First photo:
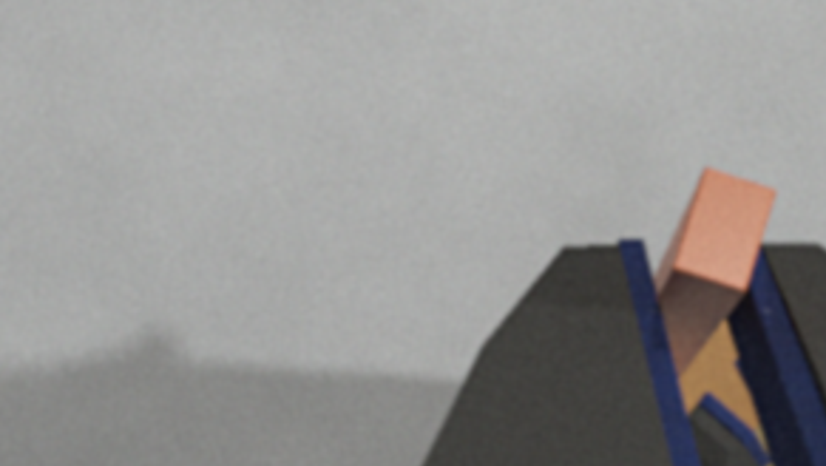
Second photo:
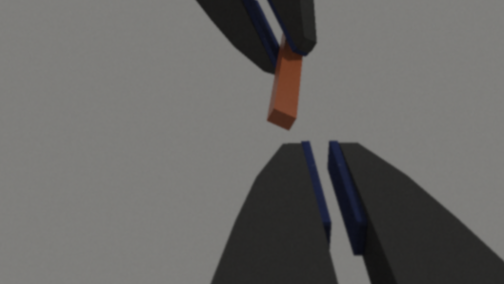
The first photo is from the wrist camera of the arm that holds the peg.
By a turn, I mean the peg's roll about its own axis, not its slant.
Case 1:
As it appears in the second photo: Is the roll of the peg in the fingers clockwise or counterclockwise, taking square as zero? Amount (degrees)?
20 deg counterclockwise
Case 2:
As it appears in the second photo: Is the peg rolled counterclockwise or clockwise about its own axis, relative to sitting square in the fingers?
counterclockwise
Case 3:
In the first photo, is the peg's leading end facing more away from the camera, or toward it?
away
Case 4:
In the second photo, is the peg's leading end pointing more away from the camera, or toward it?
toward
